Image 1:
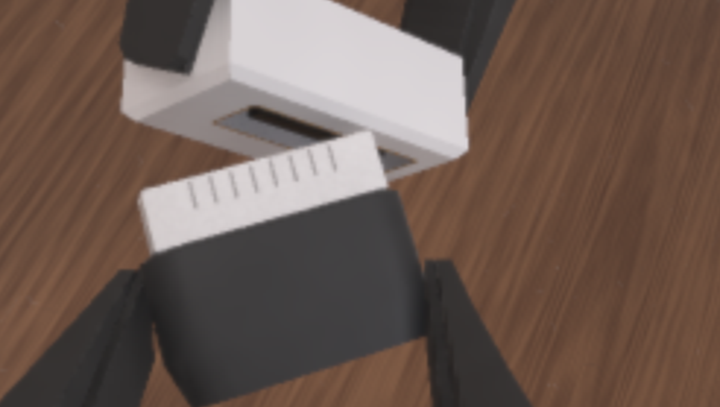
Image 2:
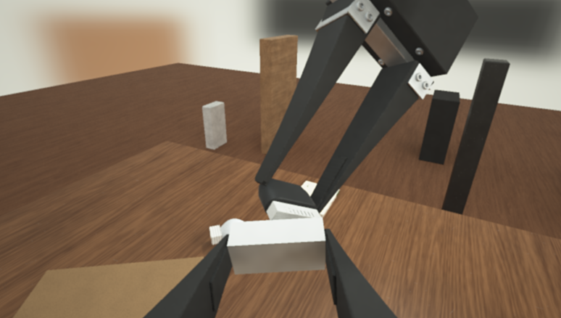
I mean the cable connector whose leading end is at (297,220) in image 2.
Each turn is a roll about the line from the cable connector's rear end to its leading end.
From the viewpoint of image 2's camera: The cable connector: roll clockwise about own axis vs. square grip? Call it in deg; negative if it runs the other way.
-14
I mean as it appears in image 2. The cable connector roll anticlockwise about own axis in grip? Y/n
Yes
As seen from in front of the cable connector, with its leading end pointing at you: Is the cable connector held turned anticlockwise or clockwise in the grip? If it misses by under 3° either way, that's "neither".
Anticlockwise
